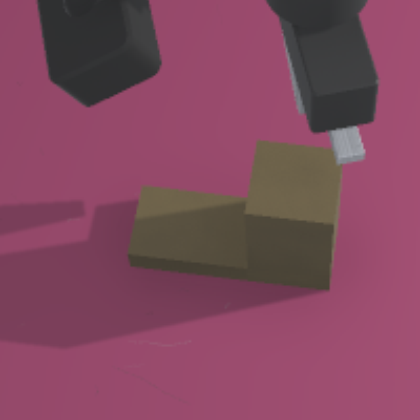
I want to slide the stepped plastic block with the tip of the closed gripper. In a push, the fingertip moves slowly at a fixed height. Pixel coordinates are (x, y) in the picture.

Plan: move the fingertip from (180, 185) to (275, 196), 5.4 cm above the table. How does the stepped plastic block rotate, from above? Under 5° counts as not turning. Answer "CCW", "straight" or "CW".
straight
